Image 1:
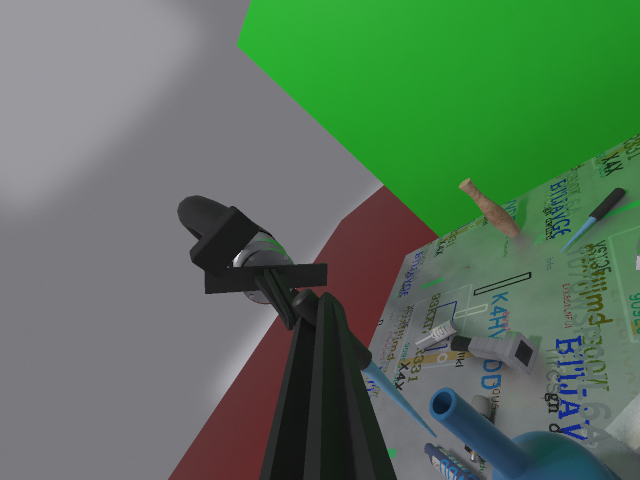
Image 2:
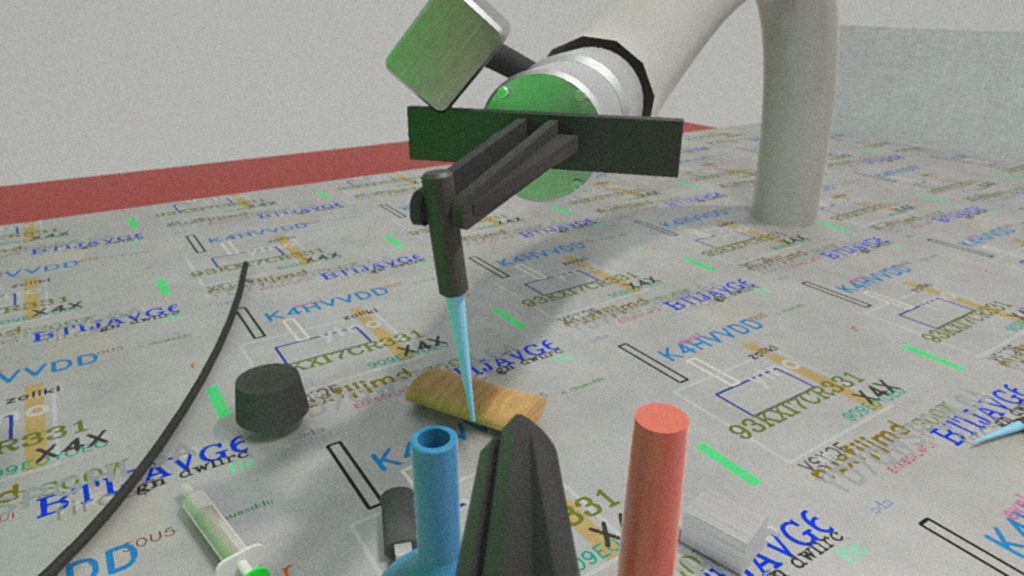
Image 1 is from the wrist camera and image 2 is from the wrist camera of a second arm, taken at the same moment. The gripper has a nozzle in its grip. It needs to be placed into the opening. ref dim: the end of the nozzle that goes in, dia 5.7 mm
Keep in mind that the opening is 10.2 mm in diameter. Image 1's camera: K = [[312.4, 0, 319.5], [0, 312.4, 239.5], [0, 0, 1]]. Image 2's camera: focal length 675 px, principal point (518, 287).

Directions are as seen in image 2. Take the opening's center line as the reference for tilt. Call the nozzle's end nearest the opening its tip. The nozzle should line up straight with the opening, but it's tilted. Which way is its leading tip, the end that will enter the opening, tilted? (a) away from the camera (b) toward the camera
b
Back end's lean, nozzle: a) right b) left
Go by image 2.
b
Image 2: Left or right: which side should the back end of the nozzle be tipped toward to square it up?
Right
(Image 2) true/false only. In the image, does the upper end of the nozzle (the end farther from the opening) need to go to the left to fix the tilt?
false
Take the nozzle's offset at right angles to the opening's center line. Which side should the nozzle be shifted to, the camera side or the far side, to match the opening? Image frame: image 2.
The camera side, 8 mm.
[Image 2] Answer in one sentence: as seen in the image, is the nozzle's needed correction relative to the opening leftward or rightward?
Its needed correction is leftward.
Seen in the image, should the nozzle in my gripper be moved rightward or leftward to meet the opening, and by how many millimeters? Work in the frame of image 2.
Leftward, 12 mm
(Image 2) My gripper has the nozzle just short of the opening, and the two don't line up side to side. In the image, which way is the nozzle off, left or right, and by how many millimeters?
Right, 12 mm
